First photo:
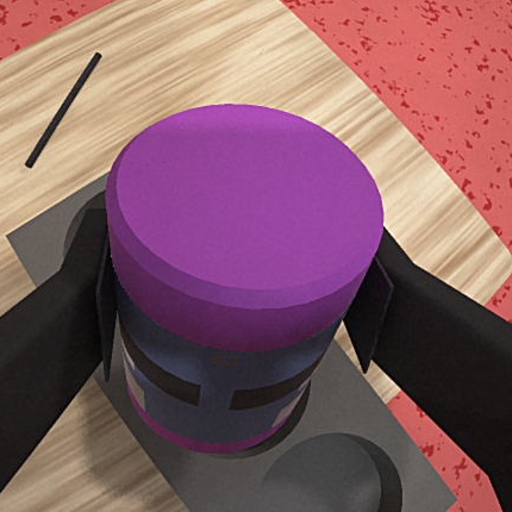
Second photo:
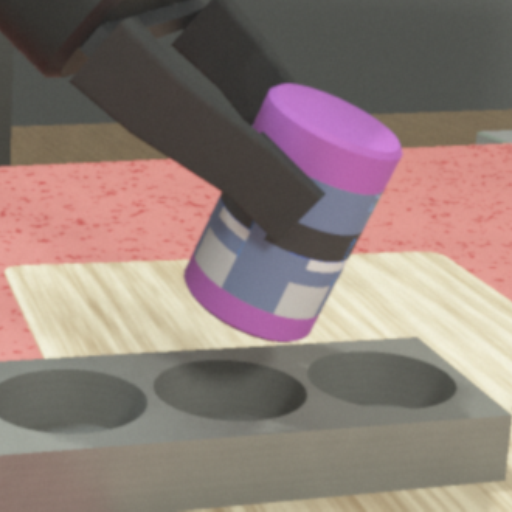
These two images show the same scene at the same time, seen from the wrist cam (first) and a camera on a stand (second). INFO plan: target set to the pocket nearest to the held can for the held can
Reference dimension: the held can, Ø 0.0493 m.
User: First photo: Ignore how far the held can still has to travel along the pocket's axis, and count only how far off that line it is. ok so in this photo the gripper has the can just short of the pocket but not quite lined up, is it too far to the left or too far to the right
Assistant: too far to the left
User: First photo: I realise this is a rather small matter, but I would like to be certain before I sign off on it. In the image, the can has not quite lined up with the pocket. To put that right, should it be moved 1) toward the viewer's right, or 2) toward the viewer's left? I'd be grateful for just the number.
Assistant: 1
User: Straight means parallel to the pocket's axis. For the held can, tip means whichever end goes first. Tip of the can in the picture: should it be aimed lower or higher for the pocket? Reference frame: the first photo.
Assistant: higher
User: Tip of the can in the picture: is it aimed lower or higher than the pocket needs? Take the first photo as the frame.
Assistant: lower
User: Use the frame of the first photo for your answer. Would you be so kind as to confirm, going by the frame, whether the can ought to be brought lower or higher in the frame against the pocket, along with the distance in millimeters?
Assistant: Lower, 1.0 mm
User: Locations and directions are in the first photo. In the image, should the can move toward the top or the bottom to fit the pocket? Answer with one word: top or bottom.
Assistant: bottom
